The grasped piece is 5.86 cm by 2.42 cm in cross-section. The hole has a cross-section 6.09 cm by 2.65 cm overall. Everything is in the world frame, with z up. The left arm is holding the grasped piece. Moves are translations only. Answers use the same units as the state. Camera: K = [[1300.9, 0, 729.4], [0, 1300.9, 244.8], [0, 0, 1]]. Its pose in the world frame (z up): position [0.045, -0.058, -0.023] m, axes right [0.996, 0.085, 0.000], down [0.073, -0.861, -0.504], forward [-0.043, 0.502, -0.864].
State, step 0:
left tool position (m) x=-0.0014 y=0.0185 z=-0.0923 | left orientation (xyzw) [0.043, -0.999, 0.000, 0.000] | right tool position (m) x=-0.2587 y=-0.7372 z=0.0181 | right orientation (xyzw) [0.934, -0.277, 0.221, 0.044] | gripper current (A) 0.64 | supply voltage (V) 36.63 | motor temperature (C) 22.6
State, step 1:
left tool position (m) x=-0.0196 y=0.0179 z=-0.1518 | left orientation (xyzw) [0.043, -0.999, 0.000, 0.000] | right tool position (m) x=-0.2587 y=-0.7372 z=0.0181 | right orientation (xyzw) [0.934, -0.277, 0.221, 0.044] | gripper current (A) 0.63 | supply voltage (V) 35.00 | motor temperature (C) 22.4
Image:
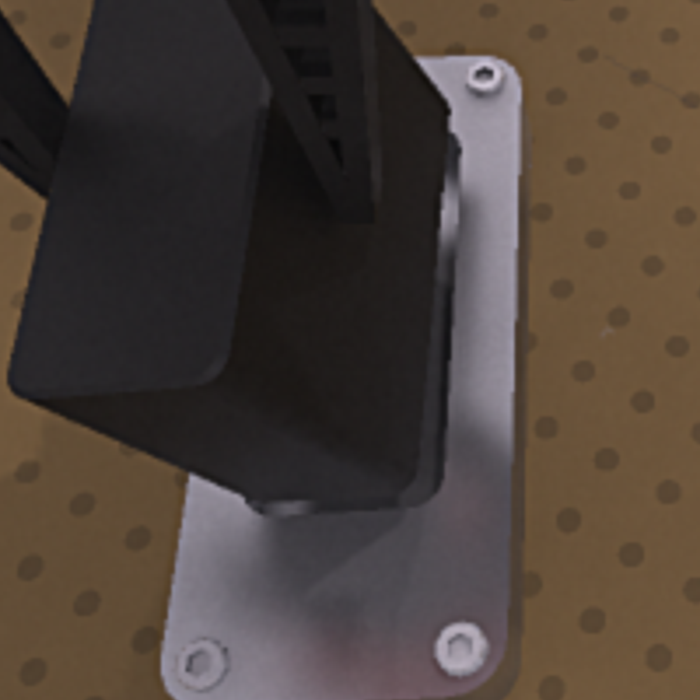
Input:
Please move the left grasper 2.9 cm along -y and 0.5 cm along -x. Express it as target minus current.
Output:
x=-0.0050 y=-0.0290 z=0.0000
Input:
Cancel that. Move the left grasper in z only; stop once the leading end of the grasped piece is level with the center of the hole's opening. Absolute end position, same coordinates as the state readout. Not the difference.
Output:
x=-0.0196 y=0.0179 z=-0.1589
